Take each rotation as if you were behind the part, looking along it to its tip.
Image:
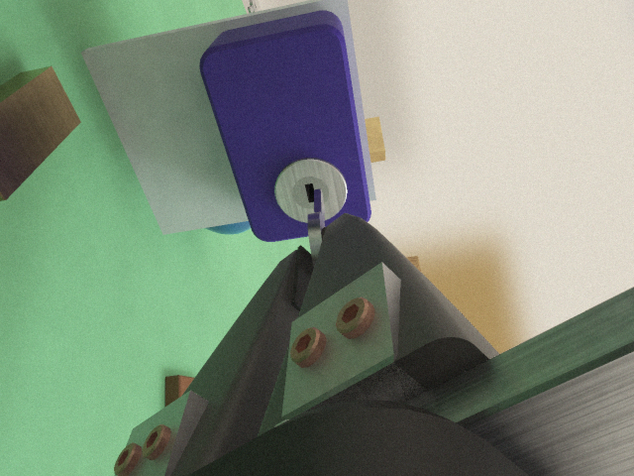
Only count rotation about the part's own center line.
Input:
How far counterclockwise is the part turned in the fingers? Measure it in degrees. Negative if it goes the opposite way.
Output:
-32

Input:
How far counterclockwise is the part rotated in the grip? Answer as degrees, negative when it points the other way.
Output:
-32
